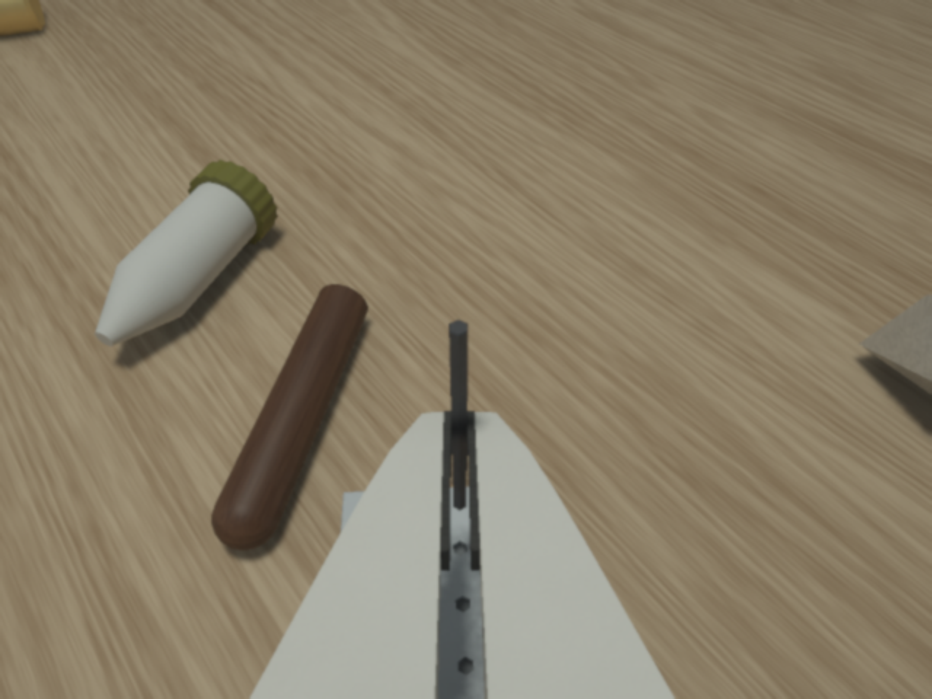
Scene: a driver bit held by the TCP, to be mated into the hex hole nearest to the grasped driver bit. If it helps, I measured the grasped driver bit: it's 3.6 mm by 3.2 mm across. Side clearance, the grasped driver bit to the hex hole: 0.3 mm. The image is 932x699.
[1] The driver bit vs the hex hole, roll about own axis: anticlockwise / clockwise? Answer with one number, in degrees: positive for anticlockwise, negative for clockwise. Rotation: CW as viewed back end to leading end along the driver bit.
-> -2
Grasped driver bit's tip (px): (459, 504)
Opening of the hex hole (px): (460, 548)
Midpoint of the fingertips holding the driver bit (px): (459, 420)
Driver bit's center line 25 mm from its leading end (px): (459, 448)
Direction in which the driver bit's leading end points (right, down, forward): [0.00, 0.63, 0.78]
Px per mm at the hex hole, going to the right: 3.8
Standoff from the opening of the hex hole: 24.3 mm
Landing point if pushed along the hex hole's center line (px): (460, 546)
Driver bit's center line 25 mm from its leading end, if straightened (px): (459, 448)
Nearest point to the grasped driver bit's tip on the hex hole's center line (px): (459, 506)
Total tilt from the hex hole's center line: 0°
